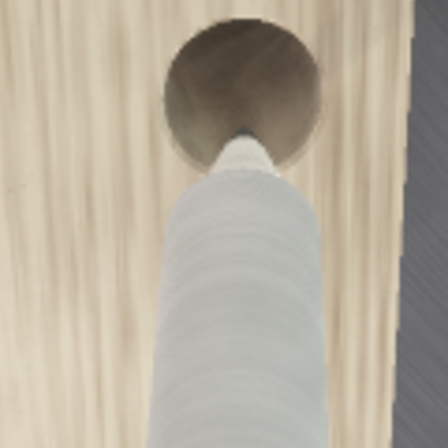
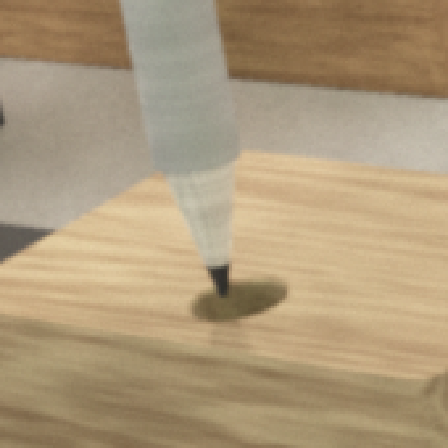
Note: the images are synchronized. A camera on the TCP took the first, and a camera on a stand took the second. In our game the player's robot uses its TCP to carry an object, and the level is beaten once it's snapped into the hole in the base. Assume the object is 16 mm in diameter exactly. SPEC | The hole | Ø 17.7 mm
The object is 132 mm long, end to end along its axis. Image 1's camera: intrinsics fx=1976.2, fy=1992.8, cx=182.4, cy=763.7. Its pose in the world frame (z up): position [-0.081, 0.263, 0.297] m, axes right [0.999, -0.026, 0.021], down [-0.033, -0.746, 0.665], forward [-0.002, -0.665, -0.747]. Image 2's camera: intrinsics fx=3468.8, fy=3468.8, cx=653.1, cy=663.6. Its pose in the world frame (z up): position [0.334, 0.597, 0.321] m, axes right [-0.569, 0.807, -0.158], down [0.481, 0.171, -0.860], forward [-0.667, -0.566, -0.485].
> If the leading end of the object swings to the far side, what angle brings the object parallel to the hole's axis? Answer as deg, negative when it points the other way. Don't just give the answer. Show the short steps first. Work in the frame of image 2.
Leading end at (223, 295)
50 mm back along its center line: (172, 28)
If it were straight, that would be at (161, 33)
The difference has a component of 3.0 px to the far side
At about 1.75 px/mm, that's 3.0 / 1.75 = 1.7 mm
Its tail end leans asin(1.7 / 50) = 2° that way, so its leading end points to the near side
Answer: 2

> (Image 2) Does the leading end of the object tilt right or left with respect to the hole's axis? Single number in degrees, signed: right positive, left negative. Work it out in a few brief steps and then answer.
Leading end at (223, 295)
50 mm back along its center line: (172, 28)
If it were straight, that would be at (161, 33)
The difference has a component of 12.1 px right
At about 5.77 px/mm, that's 12.1 / 5.77 = 2.1 mm
Its tail end leans asin(2.1 / 50) = 2° that way, so its leading end points left
Answer: -2

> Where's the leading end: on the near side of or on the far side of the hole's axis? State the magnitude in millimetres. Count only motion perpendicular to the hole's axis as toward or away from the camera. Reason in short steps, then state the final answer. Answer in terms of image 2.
Image 2: leading end at (223, 295), hole at (239, 298)
Image 1: leading end at (244, 132), hole at (243, 101)
Let g be the gap along the axis, d the offset away from image 2's camera, and s the offset to the right in image 2
s ≈ -2.5 mm
In image 2 it looks 1.1 mm out along the axis: 0.93 g + 0.37 d = 1.1
In image 1 it looks -0.2 mm across the axis (right is positive): -0.76 d - 0.66 s = -0.2
Solving: g = 0.2 mm, d = 2.4 mm
Answer: far side, 2.4 mm
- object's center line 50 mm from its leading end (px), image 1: (239, 364)
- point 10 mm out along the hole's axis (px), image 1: (247, 140)
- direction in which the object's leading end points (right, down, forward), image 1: [0.03, -0.66, 0.75]
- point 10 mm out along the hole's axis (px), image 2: (227, 247)
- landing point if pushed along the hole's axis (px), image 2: (224, 296)
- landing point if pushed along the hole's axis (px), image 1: (244, 131)

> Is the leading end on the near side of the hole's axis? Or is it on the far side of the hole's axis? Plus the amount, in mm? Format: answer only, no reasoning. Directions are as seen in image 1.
far side, 3.5 mm
